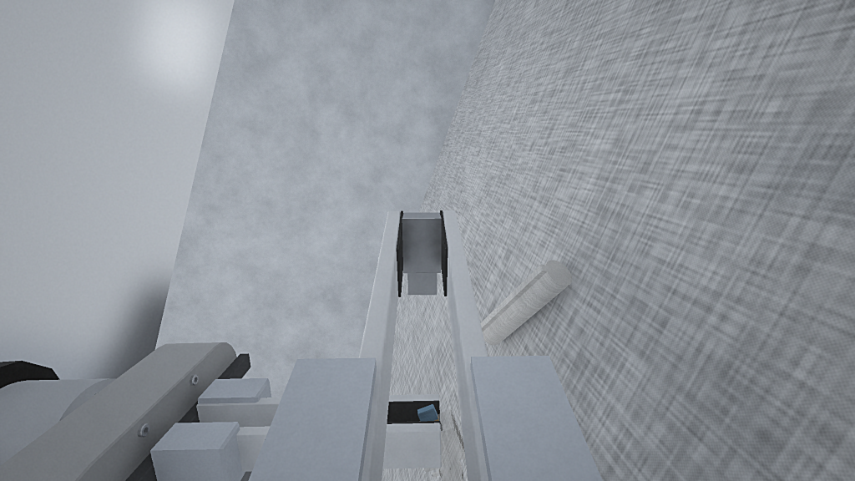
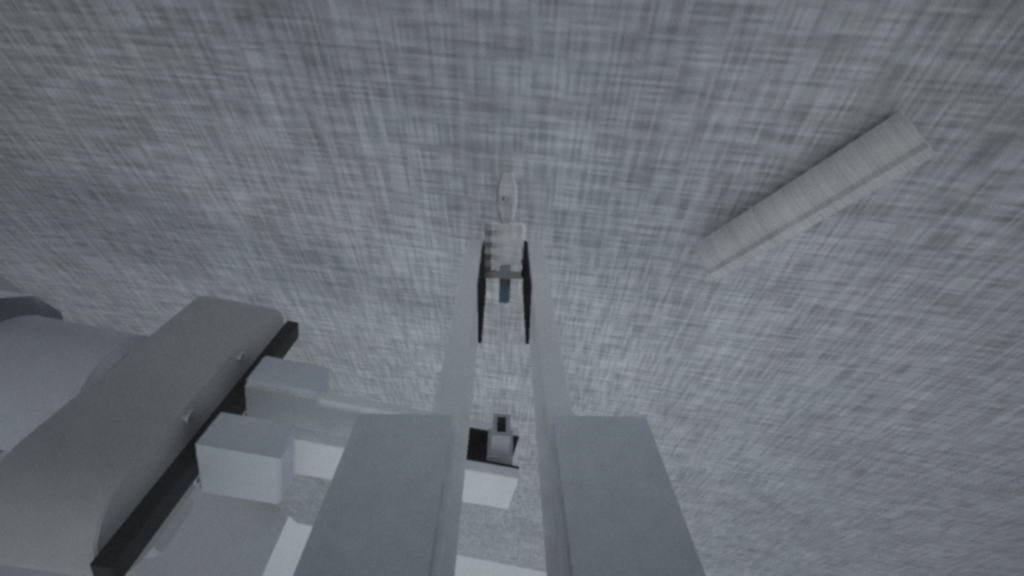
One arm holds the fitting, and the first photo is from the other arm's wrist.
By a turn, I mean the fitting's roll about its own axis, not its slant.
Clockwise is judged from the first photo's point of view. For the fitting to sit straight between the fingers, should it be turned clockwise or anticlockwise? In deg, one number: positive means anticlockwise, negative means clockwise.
-5
